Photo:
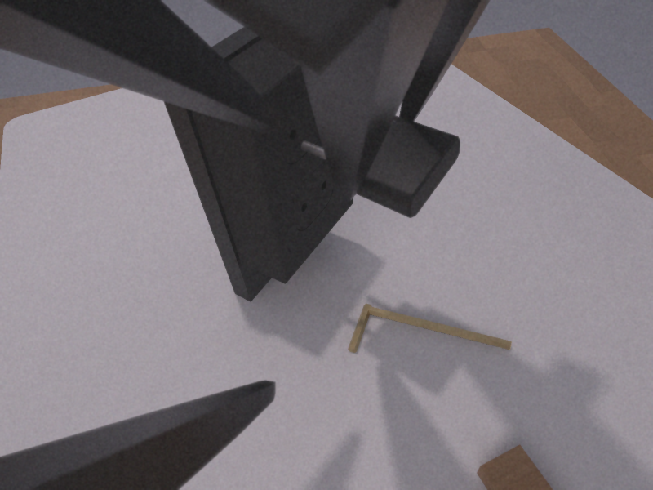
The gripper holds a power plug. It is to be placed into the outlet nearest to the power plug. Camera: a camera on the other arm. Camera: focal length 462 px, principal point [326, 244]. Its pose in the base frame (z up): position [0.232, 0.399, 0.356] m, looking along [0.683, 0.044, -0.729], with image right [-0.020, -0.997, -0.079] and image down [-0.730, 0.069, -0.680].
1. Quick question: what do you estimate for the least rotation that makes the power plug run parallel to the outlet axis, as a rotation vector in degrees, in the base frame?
[0, 0, 7]
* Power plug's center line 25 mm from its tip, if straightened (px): [364, 145]
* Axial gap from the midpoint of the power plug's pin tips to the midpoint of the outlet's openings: 6.0 mm

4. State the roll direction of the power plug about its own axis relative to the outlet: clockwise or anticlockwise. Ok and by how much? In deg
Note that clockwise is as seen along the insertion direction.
13° anticlockwise

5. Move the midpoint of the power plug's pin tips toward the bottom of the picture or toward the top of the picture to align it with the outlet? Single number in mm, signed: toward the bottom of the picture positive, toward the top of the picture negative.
-1.5

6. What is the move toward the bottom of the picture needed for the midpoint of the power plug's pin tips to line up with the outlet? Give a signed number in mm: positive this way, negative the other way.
-1.5
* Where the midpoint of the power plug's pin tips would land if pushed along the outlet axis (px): [305, 127]

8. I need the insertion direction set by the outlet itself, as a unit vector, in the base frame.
[0.55, 0.84, 0.00]

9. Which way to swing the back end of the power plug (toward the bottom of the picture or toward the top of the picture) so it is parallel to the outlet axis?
Up
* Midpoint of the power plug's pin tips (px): [316, 130]
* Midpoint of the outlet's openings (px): [304, 124]

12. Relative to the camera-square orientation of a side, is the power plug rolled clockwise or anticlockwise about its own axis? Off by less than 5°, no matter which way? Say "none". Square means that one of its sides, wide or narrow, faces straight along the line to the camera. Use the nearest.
Clockwise
